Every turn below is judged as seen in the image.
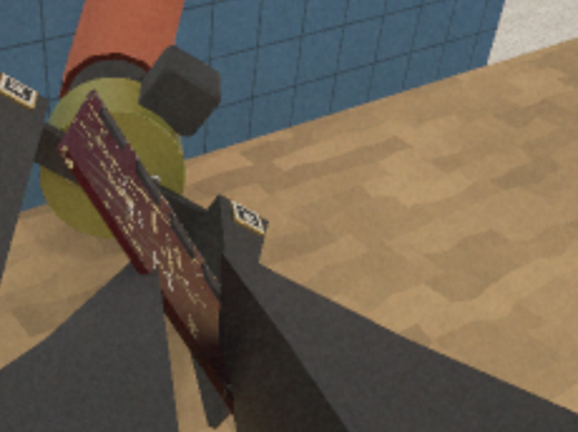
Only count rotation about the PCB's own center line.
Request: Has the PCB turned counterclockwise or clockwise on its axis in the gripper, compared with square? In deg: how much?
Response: counterclockwise, 32°
